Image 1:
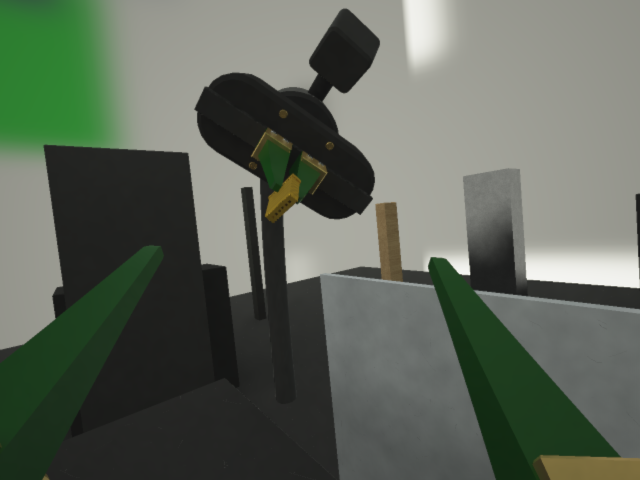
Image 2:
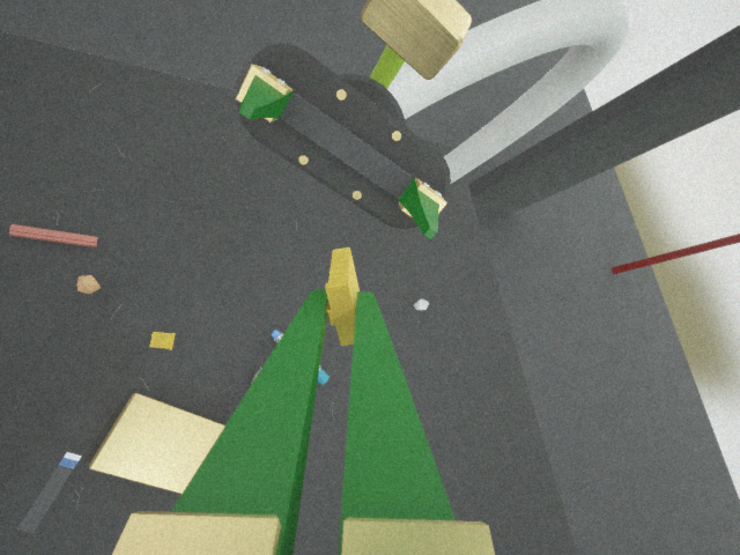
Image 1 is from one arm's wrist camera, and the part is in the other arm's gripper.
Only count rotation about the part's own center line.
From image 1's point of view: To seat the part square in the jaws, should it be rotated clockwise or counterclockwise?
Counterclockwise

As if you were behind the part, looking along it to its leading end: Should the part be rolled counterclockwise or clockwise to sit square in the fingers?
Clockwise
